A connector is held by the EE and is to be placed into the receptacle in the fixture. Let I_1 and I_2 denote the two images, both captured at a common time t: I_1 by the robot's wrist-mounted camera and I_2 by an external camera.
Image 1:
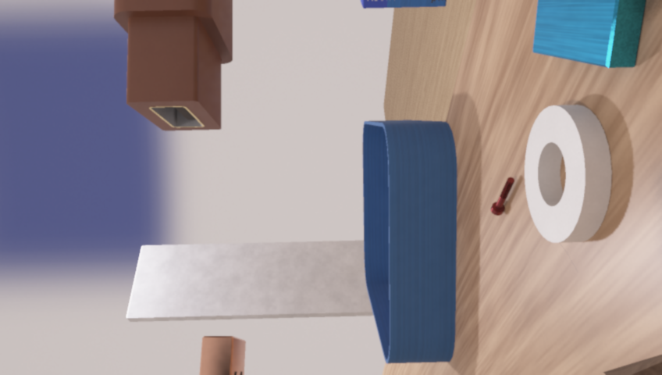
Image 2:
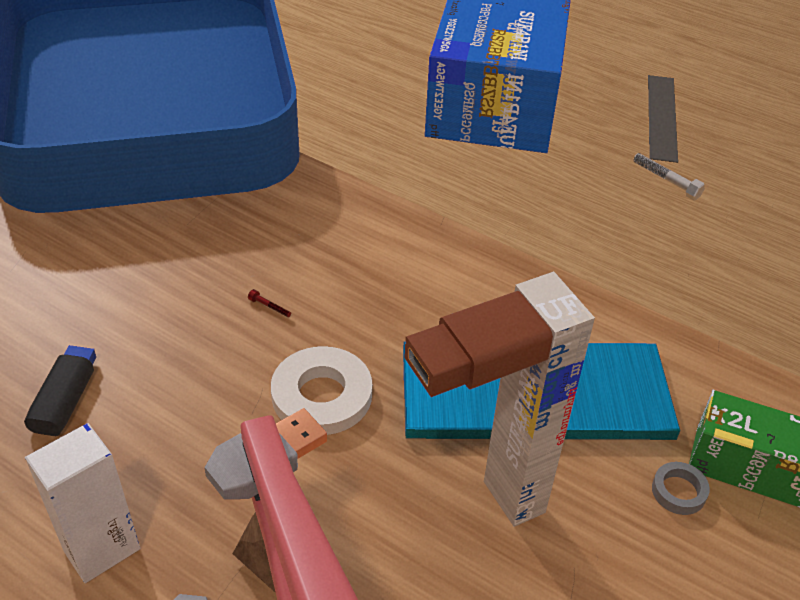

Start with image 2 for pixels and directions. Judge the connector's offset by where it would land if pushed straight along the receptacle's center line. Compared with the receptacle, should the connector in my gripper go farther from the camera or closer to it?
It should go closer to the camera.
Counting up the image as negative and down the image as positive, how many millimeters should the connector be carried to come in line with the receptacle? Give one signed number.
-5.5 mm
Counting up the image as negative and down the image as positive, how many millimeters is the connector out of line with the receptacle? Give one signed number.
+5.5 mm
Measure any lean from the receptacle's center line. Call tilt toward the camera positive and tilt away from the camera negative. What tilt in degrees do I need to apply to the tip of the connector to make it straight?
+8°
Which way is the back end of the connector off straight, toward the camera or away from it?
Toward the camera, by 8°.
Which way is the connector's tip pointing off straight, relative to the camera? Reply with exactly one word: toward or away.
away
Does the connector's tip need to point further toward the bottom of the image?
Yes
